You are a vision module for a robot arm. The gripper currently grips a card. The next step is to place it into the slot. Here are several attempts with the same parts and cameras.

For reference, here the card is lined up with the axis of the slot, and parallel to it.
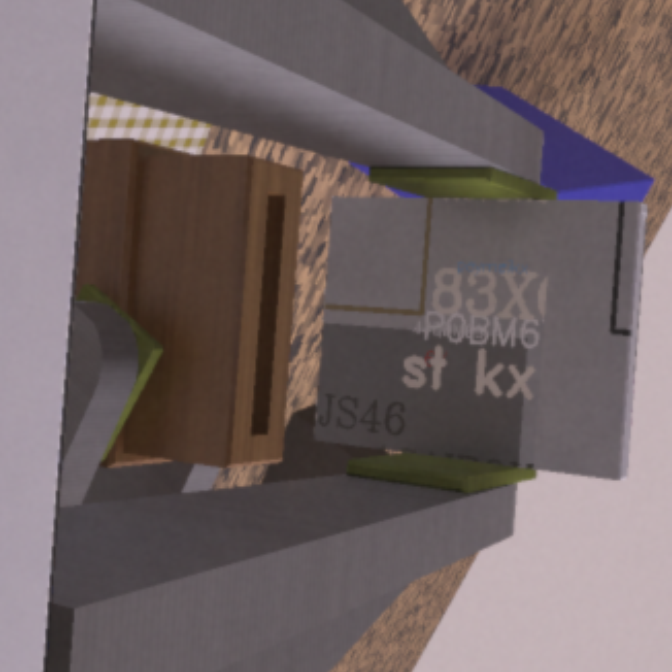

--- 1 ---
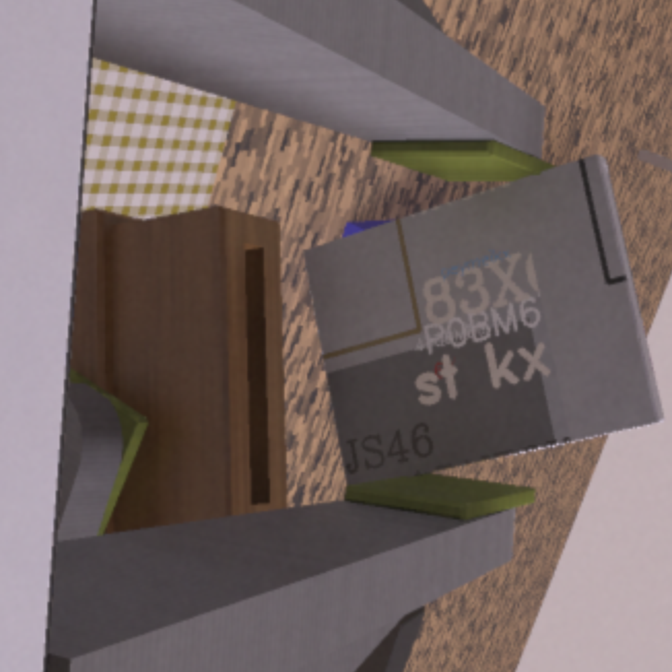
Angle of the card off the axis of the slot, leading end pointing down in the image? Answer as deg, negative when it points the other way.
8.3

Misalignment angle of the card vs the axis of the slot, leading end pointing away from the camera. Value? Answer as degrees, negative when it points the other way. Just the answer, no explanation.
-1.4

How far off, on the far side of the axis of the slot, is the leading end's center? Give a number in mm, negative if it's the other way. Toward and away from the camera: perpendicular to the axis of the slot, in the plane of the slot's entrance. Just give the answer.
6.0
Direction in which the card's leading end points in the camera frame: [-0.88, 0.24, 0.40]

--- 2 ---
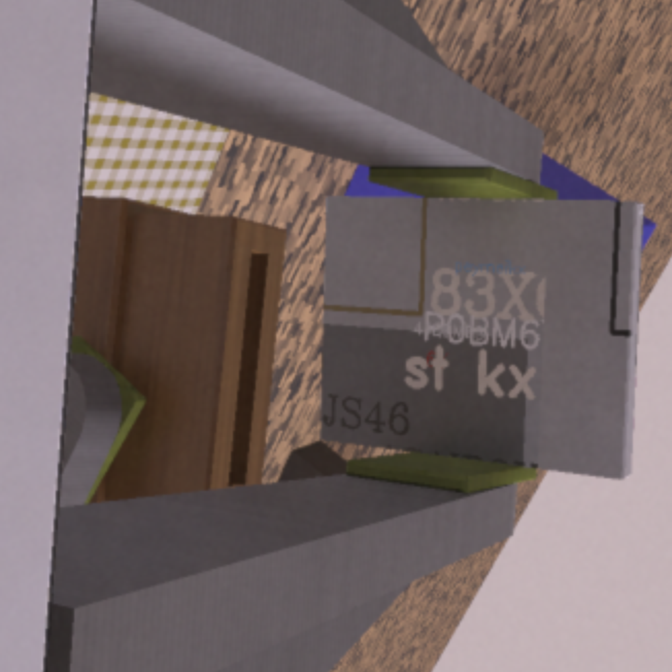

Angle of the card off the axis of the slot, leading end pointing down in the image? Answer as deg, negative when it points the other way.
0.0

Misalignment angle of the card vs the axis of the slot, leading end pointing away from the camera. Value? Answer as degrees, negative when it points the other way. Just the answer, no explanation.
-0.3

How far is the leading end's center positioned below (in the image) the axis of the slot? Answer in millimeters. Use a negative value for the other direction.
-5.8

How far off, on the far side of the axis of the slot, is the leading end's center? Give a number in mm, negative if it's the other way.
-2.6
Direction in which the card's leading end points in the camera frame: [-0.90, -0.07, 0.44]
